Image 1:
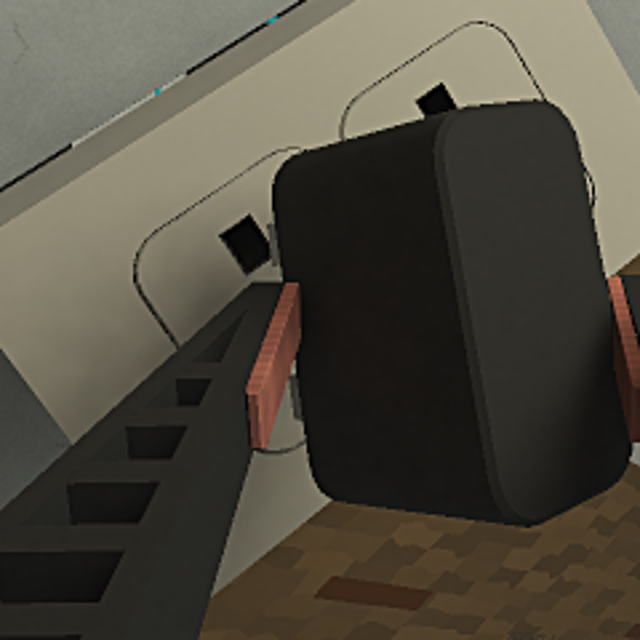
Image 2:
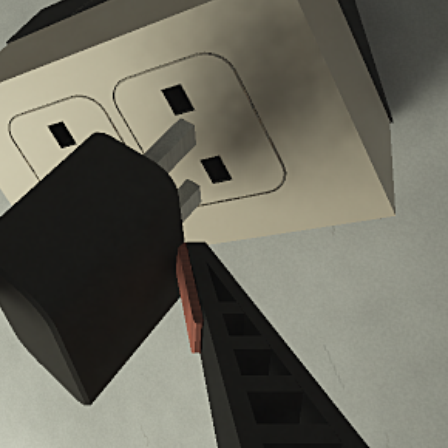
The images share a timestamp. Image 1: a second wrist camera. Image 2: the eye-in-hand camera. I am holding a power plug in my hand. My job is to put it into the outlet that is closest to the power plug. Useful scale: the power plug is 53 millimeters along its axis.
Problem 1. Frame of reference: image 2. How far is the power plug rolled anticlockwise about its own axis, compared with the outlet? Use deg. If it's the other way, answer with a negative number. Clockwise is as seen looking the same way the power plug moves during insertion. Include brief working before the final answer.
Across its tip, its midline runs from [185, 157] to [199, 164]
Matched to the outlet, that would run from [186, 160] to [198, 161]
So it's rolled about 29° clockwise
Answer: -29
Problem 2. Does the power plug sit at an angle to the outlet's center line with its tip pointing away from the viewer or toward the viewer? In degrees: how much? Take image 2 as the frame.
20° toward
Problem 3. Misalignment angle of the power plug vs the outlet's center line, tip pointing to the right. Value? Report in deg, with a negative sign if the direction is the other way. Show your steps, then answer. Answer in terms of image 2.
Tip at [192, 161]
50 mm back along its center line: [40, 320]
If it were straight, that would be at [126, 335]
The difference has a component of 89.8 px to the left
At about 5.43 px/mm, that's 89.8 / 5.43 = 16.5 mm
Its rear end leans asin(16.5 / 50) = 19° that way, so its tip points to the right
Answer: 19
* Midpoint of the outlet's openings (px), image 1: [285, 301]
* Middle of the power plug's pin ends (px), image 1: [290, 317]
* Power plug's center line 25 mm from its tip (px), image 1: [392, 309]
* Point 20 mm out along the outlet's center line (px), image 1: [310, 339]
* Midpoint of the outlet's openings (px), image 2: [197, 135]
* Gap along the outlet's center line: 9.9 mm
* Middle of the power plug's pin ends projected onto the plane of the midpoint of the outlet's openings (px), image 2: [201, 137]
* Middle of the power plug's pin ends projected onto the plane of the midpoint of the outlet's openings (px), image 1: [278, 300]
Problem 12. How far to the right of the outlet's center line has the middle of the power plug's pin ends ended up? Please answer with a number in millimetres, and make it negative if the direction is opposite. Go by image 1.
-1.1
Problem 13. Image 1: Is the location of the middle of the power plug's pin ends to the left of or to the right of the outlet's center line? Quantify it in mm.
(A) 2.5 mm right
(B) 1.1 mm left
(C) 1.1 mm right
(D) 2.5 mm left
B
